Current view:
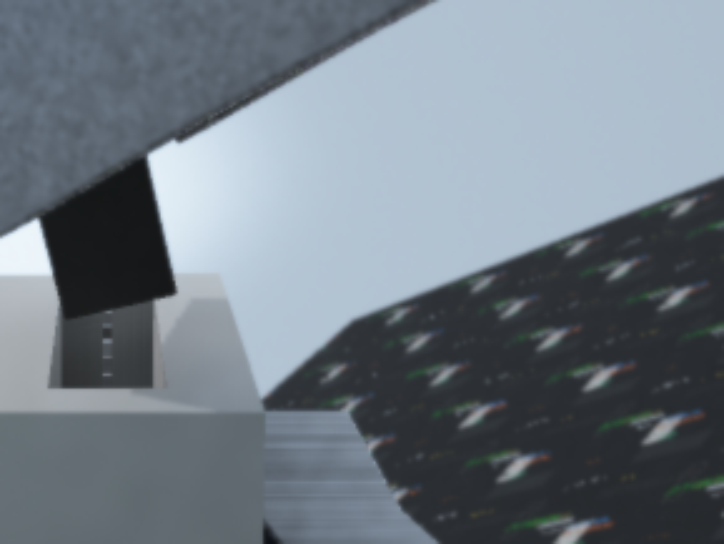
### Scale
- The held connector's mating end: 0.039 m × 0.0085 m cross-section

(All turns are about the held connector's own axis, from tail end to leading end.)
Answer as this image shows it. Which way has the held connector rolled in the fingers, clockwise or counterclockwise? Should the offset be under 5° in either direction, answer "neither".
Counterclockwise

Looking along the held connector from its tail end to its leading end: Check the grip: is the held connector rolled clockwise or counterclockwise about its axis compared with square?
Counterclockwise

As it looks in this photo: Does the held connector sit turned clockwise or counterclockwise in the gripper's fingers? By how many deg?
18.6° counterclockwise
